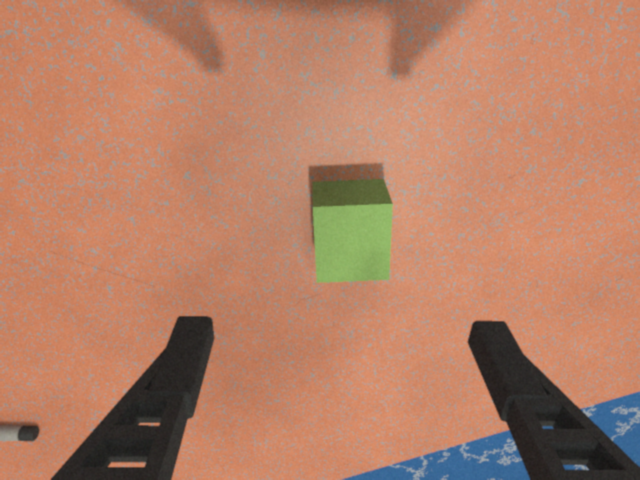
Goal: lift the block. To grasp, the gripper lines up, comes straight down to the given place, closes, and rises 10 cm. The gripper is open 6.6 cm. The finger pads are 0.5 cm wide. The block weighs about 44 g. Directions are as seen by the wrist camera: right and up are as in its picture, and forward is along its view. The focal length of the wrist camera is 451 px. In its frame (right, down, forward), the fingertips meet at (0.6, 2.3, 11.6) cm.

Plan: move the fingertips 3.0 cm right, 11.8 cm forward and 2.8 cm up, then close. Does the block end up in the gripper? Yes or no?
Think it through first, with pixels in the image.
Open fingertips: (325, 228) and (451, 231)
Their height above the table: 1.5 cm
Way in: a finger hits the block at (324, 236).
Answer: No

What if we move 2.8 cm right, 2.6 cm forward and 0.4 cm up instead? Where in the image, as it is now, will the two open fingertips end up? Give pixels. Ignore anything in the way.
(323, 299) and (530, 303)

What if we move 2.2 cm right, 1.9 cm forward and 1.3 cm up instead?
(302, 272) and (520, 277)

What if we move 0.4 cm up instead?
(215, 311) and (470, 315)
